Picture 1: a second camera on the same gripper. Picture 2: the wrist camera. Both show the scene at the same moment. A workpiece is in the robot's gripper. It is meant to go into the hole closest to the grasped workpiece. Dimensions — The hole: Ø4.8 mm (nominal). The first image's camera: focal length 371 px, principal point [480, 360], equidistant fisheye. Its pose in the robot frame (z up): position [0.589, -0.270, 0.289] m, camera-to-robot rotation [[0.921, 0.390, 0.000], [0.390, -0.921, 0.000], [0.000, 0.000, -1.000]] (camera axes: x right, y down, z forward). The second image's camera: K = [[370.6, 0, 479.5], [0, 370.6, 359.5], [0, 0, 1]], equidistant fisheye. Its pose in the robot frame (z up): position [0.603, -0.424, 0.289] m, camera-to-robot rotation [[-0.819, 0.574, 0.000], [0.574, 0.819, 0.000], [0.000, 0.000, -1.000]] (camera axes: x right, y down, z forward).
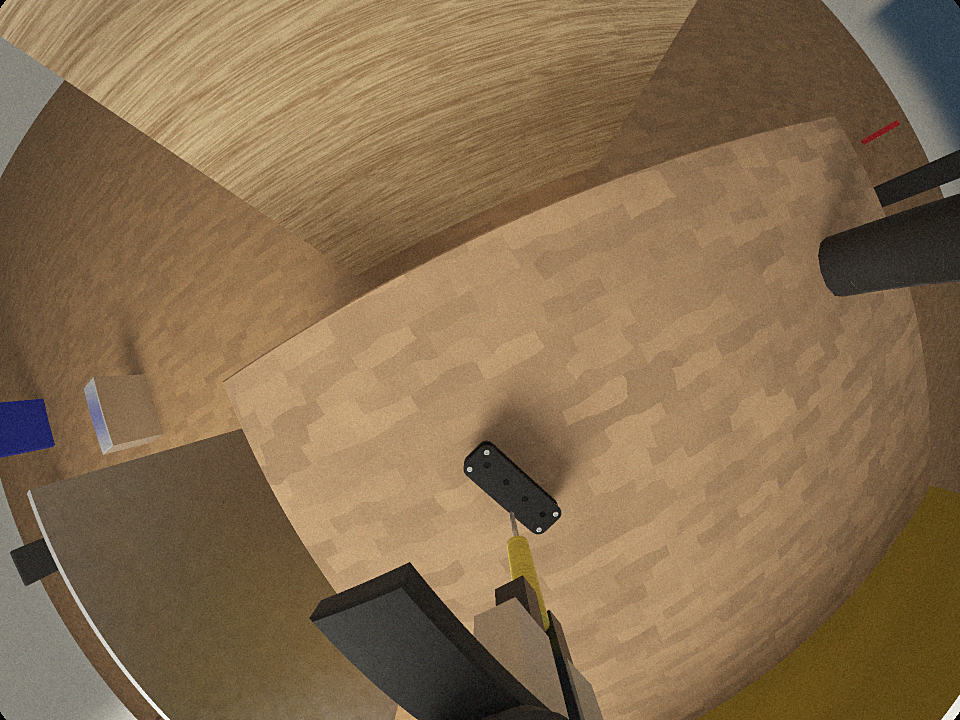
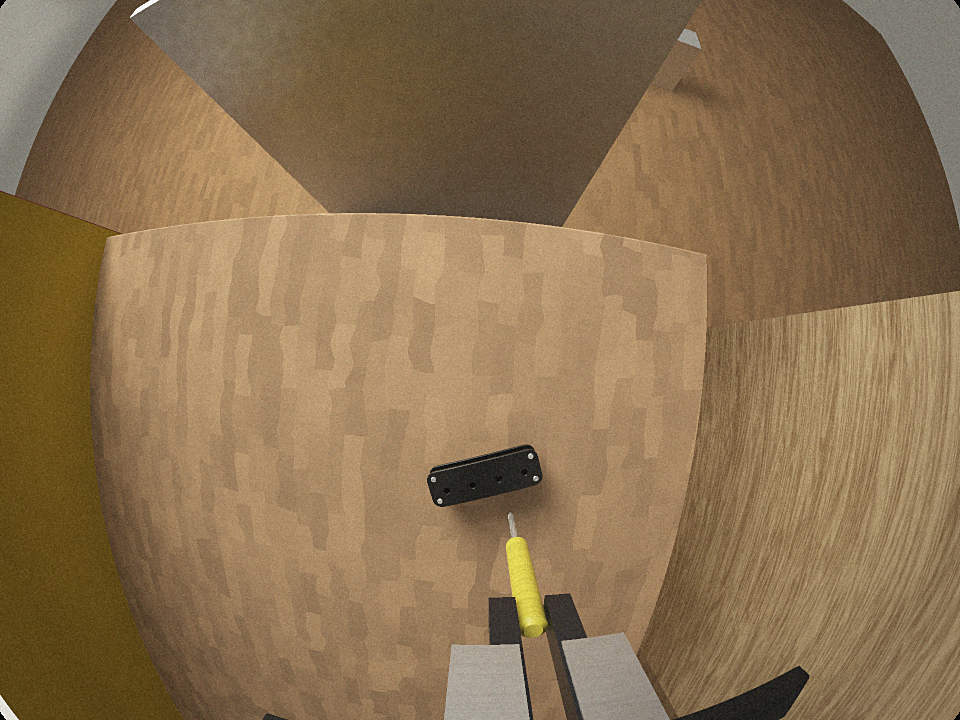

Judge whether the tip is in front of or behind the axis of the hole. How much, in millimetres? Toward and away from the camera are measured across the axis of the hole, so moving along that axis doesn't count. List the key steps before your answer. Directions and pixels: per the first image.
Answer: The first image: tip at [510, 511], hole at [506, 482]
The second image: tip at [510, 512], hole at [498, 479]
Let g be the gap along the axis, d the offset away from the first image's camera, and s the offset to the right in the first image
s ≈ -1.1 mm
In the first image it looks 17.3 mm out along the axis: 0.33 g + 0.94 d + 0.01 s = 17.3
In the second image it looks 20.6 mm out along the axis: 0.32 g - 0.46 d + 0.83 s = 20.6
Solving: g = 62.3 mm, d = -3.4 mm
Answer: 3.4 mm in front
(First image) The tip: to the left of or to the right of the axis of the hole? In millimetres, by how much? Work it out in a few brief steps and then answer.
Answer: Tip at [510, 511], hole at [506, 482]
Gap along the axis ≈ 62.1 mm
Pushed straight in, it lands at [504, 478]
Its miss has a component of 1.5 px to the left
Scale that way ≈ 1.37 px/mm
Offset = 1.5 / 1.37 = 1.1 mm
Answer: 1.1 mm left
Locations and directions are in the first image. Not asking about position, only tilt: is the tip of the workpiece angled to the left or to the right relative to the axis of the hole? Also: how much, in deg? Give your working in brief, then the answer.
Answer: Tip at [510, 511]
50 mm back along its center line: [519, 553]
If it were straight, that would be at [519, 553]
The difference has a component of 0.0 px to the left
At about 2.24 px/mm, that's 0.0 / 2.24 = 0.0 mm
Its tail end leans asin(0.0 / 50) = 0° that way
Answer: 0 degrees
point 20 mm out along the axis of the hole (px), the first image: [508, 491]
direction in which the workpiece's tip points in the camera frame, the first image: [0.00, 0.00, 1.00]
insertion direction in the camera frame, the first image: [0.00, 0.00, 1.00]
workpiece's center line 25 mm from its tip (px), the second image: [513, 531]
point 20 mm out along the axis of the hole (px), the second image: [499, 488]
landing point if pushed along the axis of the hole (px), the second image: [503, 479]
